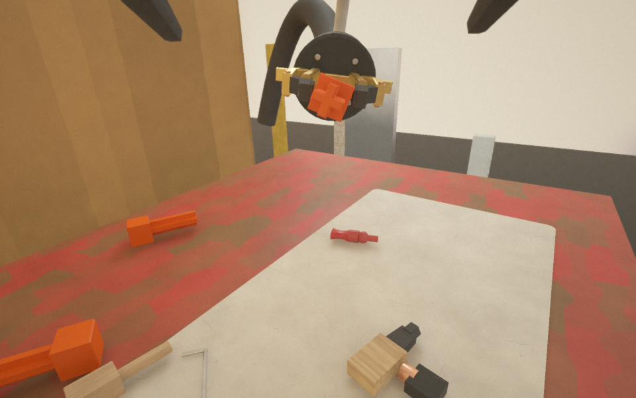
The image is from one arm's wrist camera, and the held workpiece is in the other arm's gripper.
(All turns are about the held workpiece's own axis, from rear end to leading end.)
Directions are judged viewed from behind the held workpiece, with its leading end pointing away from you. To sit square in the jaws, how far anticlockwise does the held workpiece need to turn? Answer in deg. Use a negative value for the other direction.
-15
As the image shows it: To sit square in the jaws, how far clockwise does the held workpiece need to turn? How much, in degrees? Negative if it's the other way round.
-15
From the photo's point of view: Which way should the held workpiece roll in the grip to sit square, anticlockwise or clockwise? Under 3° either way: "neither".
Anticlockwise
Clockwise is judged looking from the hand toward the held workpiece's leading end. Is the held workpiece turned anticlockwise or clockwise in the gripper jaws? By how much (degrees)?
Anticlockwise, 15°
